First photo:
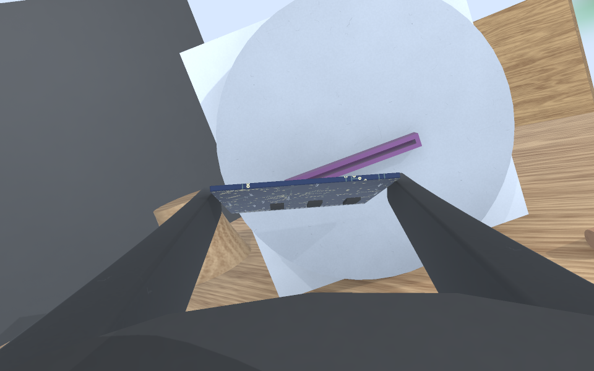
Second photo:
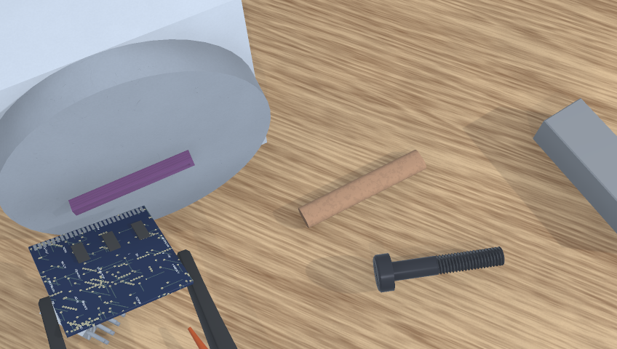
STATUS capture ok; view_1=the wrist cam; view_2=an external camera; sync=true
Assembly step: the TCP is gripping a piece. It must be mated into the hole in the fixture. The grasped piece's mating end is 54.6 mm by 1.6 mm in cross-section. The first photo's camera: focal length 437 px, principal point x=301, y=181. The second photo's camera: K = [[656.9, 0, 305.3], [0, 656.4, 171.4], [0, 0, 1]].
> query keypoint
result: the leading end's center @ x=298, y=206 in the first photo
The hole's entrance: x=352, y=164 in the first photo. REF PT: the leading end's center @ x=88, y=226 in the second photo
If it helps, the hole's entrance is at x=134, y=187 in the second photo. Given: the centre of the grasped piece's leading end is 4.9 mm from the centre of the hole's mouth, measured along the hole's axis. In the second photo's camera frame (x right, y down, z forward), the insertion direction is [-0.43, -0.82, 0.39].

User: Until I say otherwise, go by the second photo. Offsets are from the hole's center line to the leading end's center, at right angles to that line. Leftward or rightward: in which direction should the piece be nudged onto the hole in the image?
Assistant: Rightward
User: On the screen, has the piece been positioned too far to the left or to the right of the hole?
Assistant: It has been positioned too far to the left.
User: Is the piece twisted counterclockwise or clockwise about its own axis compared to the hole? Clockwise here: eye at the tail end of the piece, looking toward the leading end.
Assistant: Clockwise
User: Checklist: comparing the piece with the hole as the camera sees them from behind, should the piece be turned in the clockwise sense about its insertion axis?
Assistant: No
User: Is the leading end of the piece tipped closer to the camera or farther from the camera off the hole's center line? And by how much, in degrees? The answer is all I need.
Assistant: 20 degrees farther
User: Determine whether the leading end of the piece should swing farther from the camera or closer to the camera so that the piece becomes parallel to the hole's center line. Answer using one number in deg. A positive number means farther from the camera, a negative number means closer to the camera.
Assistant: -20
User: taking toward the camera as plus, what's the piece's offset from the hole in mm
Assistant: -12 mm
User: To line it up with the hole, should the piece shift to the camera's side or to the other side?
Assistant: the camera's side
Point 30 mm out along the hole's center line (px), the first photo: x=362, y=176
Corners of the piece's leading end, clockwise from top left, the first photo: x=233, y=209, x=362, y=199, x=362, y=203, x=233, y=213
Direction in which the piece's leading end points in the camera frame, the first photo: [-0.05, 0.19, 0.98]
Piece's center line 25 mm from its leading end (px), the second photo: x=107, y=261
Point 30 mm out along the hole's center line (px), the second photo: x=156, y=243
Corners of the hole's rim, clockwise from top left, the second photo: x=78, y=210, x=189, y=163, x=189, y=165, x=79, y=212
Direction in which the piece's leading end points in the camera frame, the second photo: [-0.54, -0.56, 0.63]
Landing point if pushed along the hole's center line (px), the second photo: x=85, y=217
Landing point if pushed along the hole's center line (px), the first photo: x=298, y=203
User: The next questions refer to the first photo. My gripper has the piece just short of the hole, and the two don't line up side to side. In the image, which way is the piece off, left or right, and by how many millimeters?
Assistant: Left, 22 mm
